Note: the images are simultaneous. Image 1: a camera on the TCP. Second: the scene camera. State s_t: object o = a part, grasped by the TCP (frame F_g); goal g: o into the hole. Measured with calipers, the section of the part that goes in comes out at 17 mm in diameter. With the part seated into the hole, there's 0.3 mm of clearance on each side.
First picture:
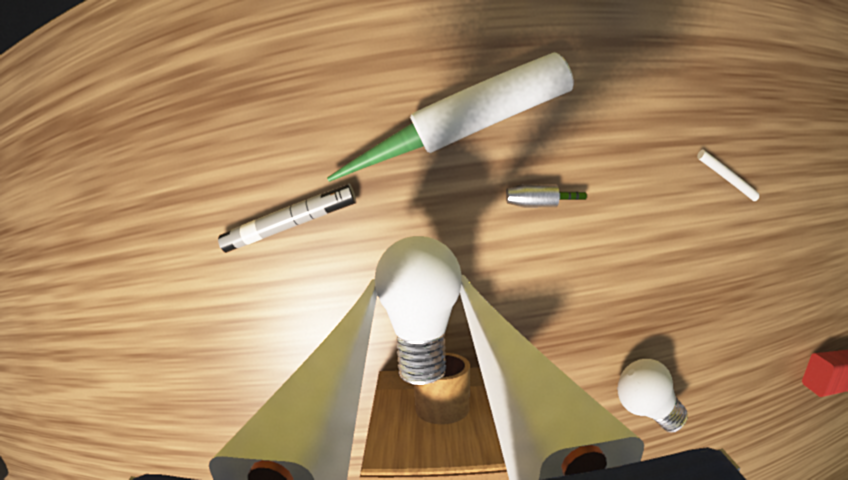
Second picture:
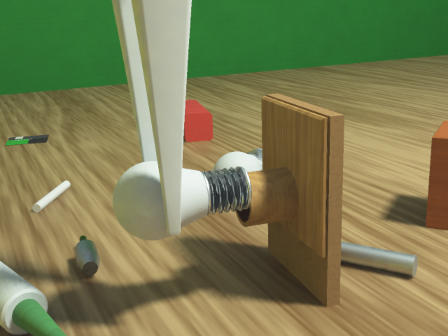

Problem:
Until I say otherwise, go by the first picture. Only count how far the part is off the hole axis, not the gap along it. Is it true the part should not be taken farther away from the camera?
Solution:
No

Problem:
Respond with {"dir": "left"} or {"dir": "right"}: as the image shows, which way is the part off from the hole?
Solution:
{"dir": "left"}
